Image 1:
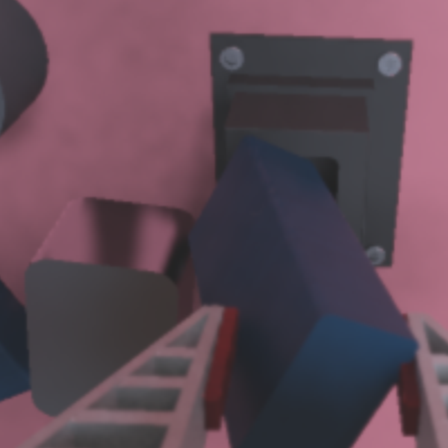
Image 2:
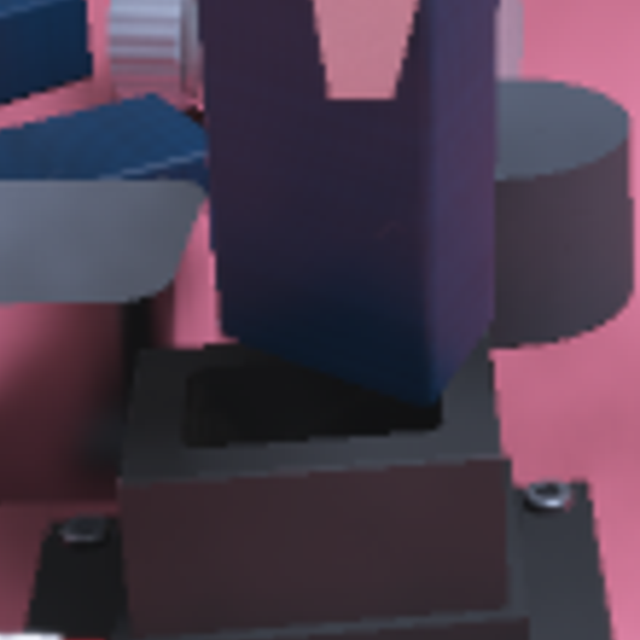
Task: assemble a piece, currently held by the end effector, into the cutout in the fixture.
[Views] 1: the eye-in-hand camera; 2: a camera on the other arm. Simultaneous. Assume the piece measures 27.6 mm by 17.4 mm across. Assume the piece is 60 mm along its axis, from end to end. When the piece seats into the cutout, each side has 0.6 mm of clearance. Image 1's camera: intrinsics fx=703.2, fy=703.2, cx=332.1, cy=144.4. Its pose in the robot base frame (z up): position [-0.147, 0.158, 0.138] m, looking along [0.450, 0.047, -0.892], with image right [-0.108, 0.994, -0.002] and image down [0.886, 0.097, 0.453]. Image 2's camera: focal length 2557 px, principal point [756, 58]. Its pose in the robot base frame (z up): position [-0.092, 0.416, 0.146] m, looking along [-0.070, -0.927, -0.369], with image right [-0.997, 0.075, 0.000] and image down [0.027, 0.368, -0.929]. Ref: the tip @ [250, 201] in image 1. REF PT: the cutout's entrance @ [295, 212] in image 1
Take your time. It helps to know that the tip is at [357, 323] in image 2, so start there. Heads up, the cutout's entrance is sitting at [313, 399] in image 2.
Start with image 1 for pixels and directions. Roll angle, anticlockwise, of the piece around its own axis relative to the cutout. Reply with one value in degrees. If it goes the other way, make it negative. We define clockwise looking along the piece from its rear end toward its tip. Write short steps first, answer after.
Across its tip, its midline runs from [221, 252] to [281, 148]
Matched to the cutout, that would run from [251, 255] to [249, 143]
So it's rolled about 29° clockwise
So: -29
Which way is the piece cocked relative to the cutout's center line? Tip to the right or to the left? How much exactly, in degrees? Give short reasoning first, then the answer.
Tip at [250, 201]
50 mm back along its center line: [309, 357]
If it were straight, that would be at [216, 373]
The difference has a component of 90.2 px to the right
At about 6.52 px/mm, that's 90.2 / 6.52 = 13.8 mm
Its rear end leans asin(13.8 / 50) = 16° that way, so its tip points to the left
So: left, 16°
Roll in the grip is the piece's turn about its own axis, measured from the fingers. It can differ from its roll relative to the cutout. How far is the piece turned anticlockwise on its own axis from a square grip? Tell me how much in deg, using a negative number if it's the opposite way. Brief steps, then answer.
Across its tip, its midline runs from [221, 252] to [281, 148]
Square in the fingers, that would run from [251, 255] to [250, 143]
So it's rolled about 29° clockwise
So: -29
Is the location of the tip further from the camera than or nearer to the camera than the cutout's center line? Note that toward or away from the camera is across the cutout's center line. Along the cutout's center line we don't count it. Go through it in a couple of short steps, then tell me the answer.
Image 1: tip at [250, 201], cutout at [295, 212]
Image 2: tip at [357, 323], cutout at [313, 399]
Let g be the gap along the axis, d the offset away from image 1's camera, and s the offset to the right in image 1
s ≈ -10.1 mm
In image 1 it looks -1.6 mm out along the axis: 0.54 g + 0.84 d + 0.05 s = -1.6
In image 2 it looks 8.2 mm out along the axis: 0.88 g + 0.08 d - 0.47 s = 8.2
Solving: g = 4.3 mm, d = -4.1 mm
So: nearer
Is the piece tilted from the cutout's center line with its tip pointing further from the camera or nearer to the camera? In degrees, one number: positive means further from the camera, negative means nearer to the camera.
+4
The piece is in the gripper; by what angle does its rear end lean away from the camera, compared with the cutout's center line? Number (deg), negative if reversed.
-4
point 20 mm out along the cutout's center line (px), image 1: [290, 266]
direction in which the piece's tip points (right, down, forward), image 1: [-0.28, -0.41, 0.87]
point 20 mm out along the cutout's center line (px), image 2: [301, 239]
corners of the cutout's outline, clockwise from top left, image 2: [188, 368], [439, 351], [444, 430], [178, 450]
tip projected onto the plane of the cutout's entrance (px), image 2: [359, 356]
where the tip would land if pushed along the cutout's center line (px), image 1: [252, 191]
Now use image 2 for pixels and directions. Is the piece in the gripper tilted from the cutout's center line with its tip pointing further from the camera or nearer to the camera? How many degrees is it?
further, 17°
